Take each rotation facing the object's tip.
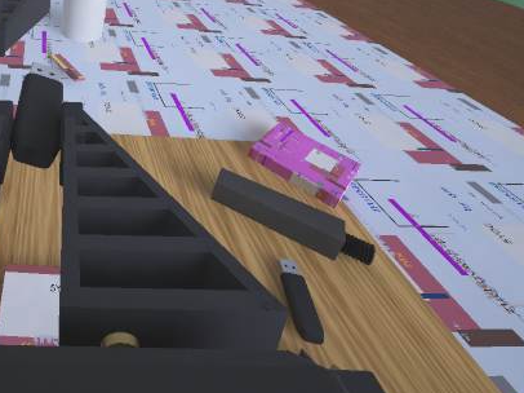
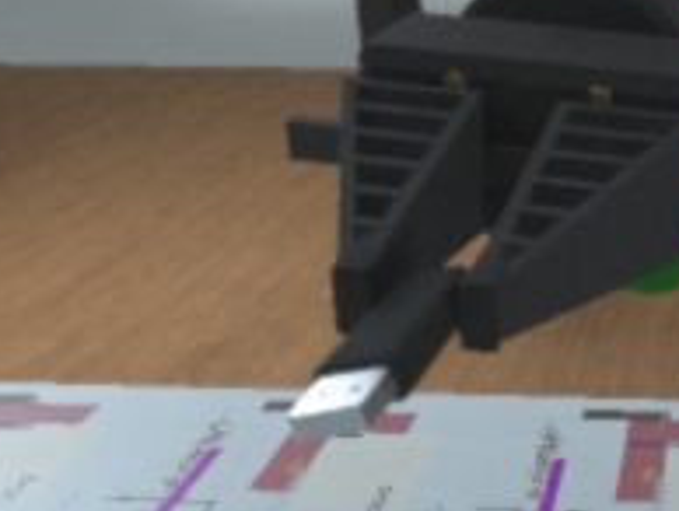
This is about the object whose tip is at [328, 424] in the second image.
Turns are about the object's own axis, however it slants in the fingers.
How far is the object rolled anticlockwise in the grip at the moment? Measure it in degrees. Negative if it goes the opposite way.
+18.6
